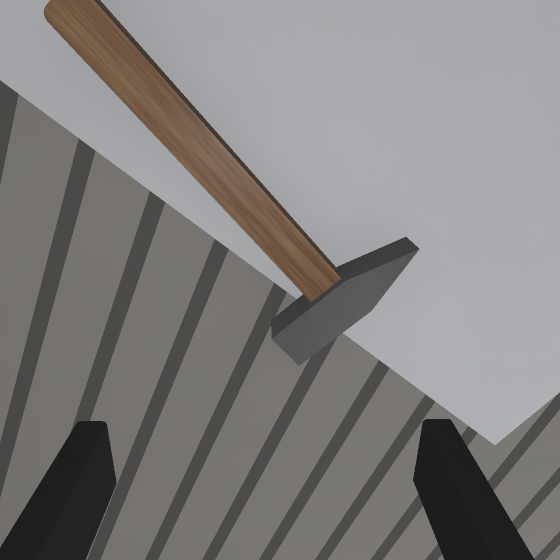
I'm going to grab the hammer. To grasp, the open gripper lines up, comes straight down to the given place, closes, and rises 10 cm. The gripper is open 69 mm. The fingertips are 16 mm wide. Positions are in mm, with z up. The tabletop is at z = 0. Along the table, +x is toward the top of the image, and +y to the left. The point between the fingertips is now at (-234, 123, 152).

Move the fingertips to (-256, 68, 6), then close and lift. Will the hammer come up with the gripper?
No.

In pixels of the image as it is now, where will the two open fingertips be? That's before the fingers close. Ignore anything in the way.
(303, 289) and (424, 289)

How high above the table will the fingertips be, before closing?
6 mm
